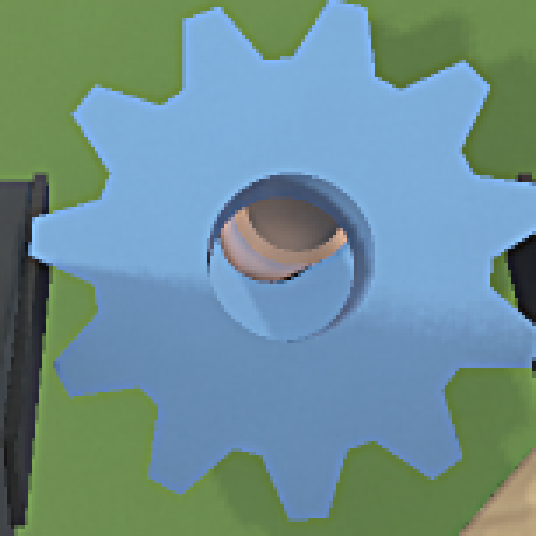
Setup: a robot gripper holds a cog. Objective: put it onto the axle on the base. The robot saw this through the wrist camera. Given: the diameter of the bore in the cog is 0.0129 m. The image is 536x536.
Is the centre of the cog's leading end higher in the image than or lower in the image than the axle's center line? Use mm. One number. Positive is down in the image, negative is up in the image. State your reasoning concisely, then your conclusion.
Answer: Leading end at (281, 269), axle at (297, 199)
Gap along the axis ≈ 4.0 mm
Pushed straight on, it lands at (279, 270)
Its miss has a component of 70.5 px down in the image
Scale that way ≈ 10.85 px/mm
Offset = 70.5 / 10.85 = 6.5 mm
So: 6.5
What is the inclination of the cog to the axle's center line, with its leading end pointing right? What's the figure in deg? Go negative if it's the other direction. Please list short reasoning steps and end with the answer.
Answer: Leading end at (281, 269)
20 mm back along its center line: (290, 258)
If it were straight, that would be at (295, 260)
The difference has a component of 5.9 px left
At about 12.8 px/mm, that's 5.9 / 12.8 = 0.5 mm
Its top leans asin(0.5 / 20) = 1° that way, so its leading end points right
So: 1
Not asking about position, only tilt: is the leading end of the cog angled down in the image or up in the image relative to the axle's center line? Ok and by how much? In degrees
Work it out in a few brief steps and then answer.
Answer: Leading end at (281, 269)
20 mm back along its center line: (290, 258)
If it were straight, that would be at (295, 260)
The difference has a component of 2.0 px up in the image
At about 12.79 px/mm, that's 2.0 / 12.79 = 0.2 mm
Its top leans asin(0.2 / 20) = 1° that way, so its leading end points down in the image
So: 1° down
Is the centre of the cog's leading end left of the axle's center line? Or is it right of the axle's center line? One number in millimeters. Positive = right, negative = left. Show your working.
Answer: Leading end at (281, 269), axle at (297, 199)
Gap along the axis ≈ 4.0 mm
Pushed straight on, it lands at (279, 270)
Its miss has a component of 17.9 px left
Scale that way ≈ 10.86 px/mm
Offset = 17.9 / 10.86 = 1.6 mm
So: -1.6
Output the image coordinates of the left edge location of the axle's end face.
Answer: (245, 199)
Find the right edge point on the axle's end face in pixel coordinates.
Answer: (348, 199)
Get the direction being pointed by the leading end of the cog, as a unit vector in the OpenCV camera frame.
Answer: [0.02, 0.03, 1.00]
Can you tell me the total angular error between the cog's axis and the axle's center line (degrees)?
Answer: 1
